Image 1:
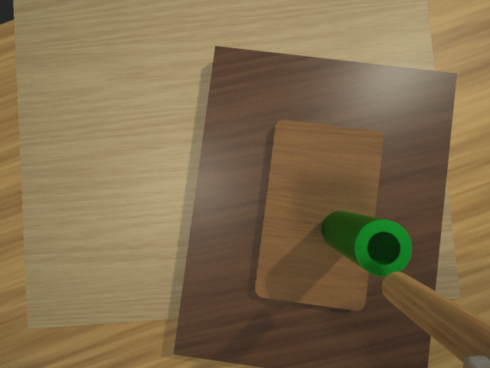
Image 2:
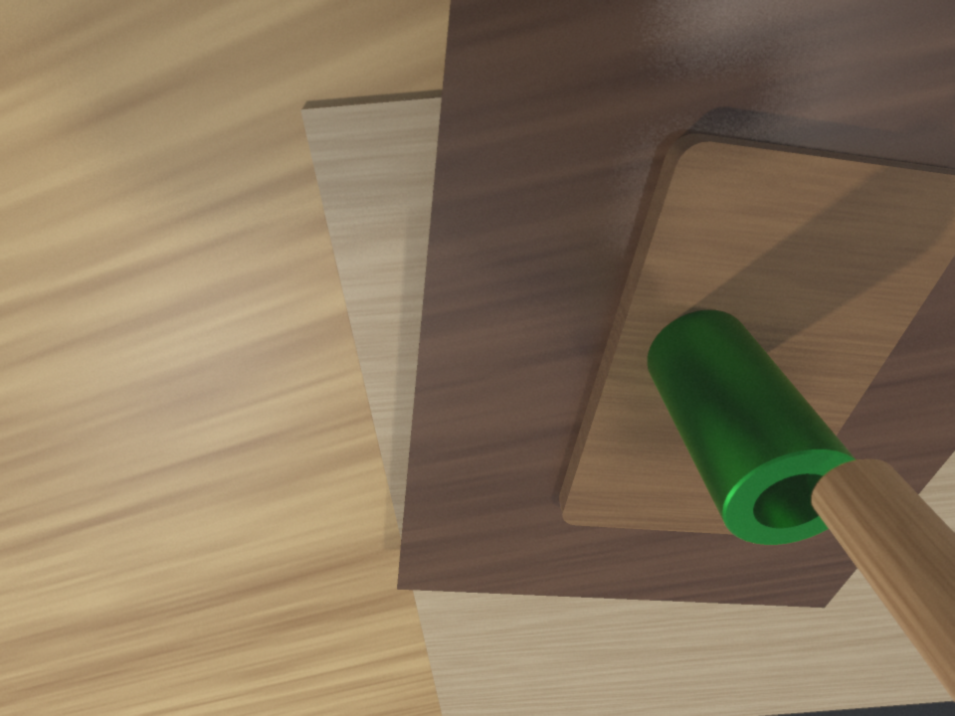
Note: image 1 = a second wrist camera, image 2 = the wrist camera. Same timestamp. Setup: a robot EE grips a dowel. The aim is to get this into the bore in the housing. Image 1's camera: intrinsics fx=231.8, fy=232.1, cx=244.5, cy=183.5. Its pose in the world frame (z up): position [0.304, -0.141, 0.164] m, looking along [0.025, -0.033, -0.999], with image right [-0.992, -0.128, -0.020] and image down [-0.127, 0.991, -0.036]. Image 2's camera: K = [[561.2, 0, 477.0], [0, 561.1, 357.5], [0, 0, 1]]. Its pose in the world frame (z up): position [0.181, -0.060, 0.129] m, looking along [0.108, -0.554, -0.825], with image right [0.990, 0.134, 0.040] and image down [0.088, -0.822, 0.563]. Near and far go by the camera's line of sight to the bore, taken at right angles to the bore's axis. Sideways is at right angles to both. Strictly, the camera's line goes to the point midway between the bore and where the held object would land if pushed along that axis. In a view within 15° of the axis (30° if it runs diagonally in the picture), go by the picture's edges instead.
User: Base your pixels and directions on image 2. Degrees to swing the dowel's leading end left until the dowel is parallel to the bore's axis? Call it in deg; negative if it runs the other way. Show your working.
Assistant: Leading end at (850, 485)
10 mm back along its center line: (896, 541)
If it were straight, that would be at (895, 543)
The difference has a component of 2.1 px right
At about 8.52 px/mm, that's 2.1 / 8.52 = 0.2 mm
Its tail end leans asin(0.2 / 10) = 1° that way, so its leading end points left
=> -1
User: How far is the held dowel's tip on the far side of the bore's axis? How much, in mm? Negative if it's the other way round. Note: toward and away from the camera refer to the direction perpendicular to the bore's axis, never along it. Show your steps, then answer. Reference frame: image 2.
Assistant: Image 2: leading end at (850, 485), bore at (794, 502)
Image 1: leading end at (396, 286), bore at (383, 248)
Let g be the gap along the axis, d the offset away from image 2's camera, and s the offset to the right in image 2
s ≈ 8.1 mm
In image 2 it looks 1.1 mm out along the axis: 0.83 g + 0.56 d - 0.02 s = 1.1
In image 1 it looks 8.1 mm out along the axis: 0.52 g - 0.76 d - 0.39 s = 8.1
Solving: g = 7.9 mm, d = -9.4 mm
=> -9.4
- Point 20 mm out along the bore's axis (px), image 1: (419, 263)
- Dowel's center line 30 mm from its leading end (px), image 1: (472, 340)
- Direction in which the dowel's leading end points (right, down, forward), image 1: [0.03, 0.01, 1.00]
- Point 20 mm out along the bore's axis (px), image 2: (866, 613)
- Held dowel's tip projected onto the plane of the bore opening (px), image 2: (820, 447)
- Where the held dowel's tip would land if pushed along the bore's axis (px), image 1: (384, 278)
